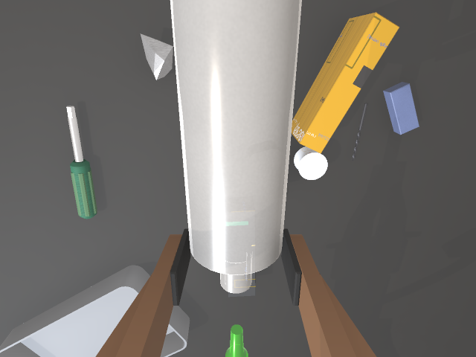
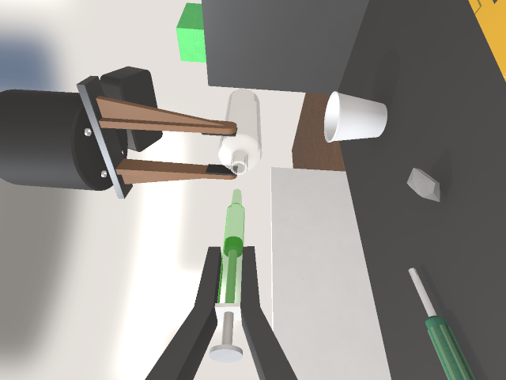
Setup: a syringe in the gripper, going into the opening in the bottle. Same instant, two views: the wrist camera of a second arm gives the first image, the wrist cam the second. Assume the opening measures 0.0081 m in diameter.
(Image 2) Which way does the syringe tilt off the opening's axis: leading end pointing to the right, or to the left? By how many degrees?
0.0 deg
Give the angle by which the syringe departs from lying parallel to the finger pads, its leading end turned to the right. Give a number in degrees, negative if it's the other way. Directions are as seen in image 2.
0.0
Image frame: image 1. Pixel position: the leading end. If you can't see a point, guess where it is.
(236, 329)
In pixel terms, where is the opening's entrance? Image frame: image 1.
(236, 282)
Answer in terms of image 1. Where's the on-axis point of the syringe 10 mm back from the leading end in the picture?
(236, 346)
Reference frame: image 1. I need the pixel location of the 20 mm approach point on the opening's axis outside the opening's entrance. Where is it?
(236, 320)
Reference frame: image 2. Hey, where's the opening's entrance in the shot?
(238, 168)
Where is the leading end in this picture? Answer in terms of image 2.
(237, 192)
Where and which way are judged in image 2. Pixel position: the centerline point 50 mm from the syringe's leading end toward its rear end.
(232, 262)
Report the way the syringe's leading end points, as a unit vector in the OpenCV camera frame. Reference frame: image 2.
[0.00, -0.64, 0.77]
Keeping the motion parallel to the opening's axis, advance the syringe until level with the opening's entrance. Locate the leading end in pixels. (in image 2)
(238, 167)
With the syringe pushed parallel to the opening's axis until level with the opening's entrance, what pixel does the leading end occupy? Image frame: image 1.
(236, 282)
